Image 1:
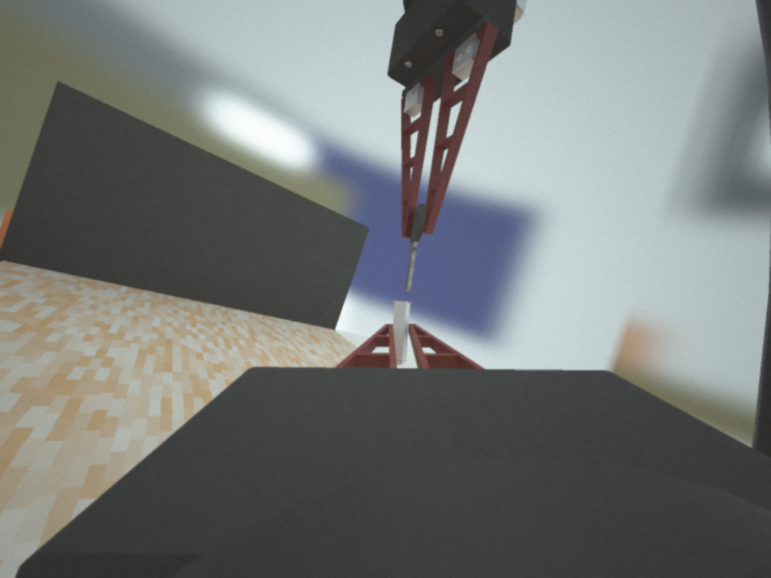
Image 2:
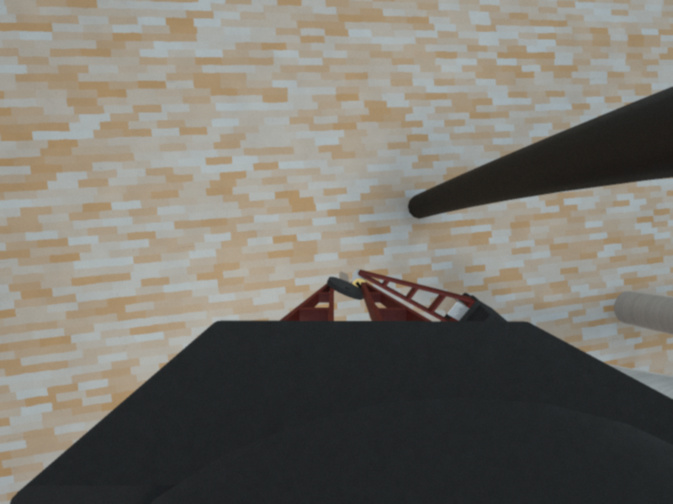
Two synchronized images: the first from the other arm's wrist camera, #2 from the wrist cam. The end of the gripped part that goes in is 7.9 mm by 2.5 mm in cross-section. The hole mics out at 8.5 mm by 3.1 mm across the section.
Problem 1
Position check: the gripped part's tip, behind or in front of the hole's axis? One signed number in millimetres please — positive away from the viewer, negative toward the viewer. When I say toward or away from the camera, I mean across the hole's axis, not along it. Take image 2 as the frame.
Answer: -12.7
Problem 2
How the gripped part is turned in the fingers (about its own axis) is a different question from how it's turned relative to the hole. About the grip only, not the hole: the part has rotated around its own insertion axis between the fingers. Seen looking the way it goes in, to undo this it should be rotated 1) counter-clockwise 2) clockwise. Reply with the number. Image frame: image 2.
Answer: 1
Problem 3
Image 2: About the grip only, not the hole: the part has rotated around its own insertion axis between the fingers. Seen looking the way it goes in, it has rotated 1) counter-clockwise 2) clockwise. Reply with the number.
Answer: 2
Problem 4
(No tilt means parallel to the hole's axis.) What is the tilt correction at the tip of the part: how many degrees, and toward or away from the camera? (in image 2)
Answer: 3° toward the camera
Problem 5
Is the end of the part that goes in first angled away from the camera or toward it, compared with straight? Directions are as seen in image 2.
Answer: away
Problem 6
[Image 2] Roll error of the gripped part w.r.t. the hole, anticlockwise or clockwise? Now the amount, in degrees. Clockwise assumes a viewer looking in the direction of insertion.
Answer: 24 deg anticlockwise
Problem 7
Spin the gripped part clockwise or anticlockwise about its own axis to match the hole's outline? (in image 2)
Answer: Clockwise
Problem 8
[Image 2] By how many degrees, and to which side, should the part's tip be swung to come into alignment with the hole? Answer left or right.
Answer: 4 degrees, right
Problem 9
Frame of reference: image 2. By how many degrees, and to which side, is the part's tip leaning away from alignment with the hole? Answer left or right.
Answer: 4 degrees, left
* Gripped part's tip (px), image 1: [407, 290]
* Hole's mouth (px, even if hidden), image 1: [402, 302]
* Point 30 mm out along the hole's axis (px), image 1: [405, 255]
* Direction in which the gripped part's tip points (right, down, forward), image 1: [-0.16, 0.99, -0.06]
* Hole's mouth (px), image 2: [359, 285]
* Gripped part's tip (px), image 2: [343, 273]
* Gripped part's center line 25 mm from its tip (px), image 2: [344, 280]
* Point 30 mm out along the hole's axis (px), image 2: [359, 296]
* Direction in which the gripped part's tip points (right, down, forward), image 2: [-0.01, -0.12, 0.99]
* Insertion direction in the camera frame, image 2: [0.07, -0.17, 0.98]
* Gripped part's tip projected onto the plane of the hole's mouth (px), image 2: [344, 271]
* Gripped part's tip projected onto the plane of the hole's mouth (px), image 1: [406, 304]
